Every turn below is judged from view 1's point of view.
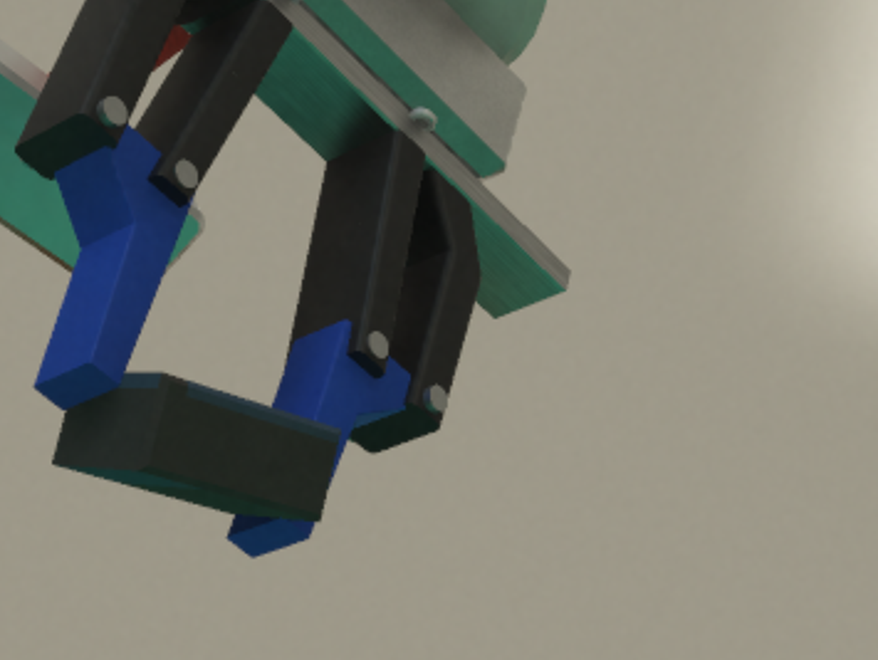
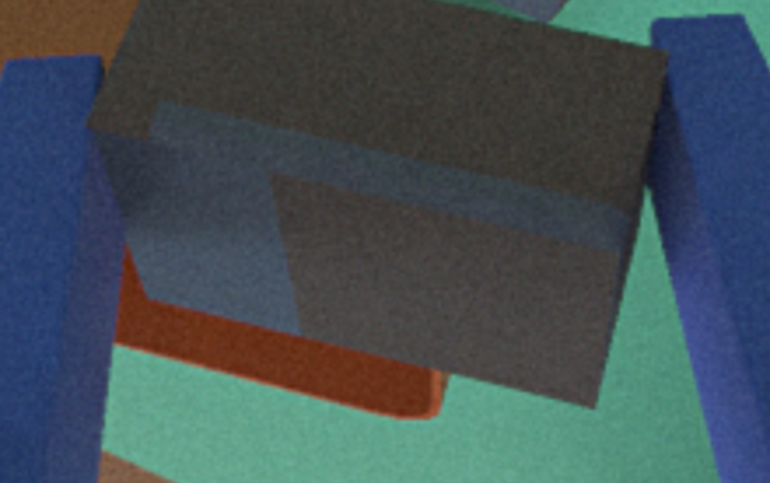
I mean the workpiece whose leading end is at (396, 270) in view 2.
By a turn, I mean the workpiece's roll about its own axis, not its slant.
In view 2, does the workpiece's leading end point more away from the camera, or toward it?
Away
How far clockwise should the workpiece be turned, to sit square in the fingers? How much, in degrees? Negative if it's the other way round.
20
